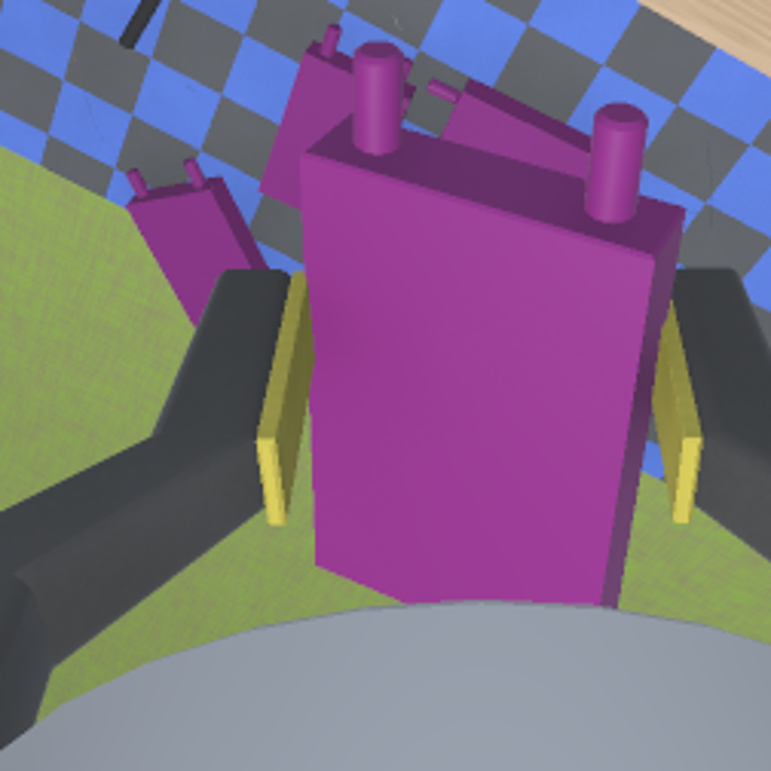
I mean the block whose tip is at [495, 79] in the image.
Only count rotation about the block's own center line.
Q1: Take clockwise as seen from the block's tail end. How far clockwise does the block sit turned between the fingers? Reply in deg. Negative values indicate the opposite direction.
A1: -25

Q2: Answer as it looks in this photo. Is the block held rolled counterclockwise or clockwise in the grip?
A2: clockwise

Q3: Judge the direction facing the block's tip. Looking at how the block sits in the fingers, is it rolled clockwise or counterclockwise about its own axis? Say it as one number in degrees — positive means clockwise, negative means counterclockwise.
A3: +25

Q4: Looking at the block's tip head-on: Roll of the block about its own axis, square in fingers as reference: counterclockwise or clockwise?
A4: clockwise
